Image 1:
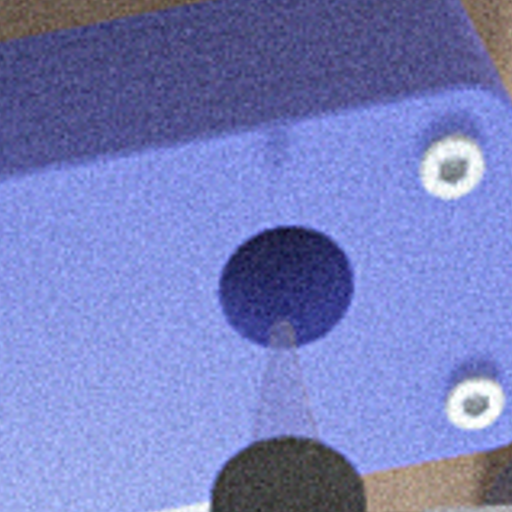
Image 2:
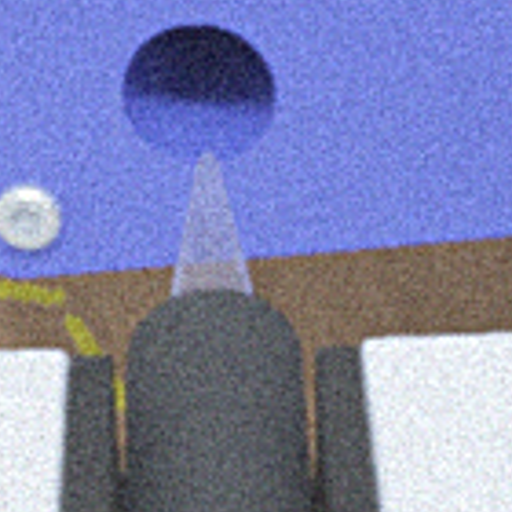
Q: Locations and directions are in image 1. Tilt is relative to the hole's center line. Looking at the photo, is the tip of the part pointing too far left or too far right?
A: It's pointing too far right.
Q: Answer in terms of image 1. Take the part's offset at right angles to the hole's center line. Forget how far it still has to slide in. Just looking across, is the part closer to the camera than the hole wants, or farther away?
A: closer
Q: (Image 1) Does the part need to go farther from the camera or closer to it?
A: Farther from the camera, by 1 mm.
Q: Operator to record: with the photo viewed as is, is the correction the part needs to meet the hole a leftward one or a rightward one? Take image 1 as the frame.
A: Rightward
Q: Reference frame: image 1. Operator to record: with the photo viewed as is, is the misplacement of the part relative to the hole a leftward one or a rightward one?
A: Leftward
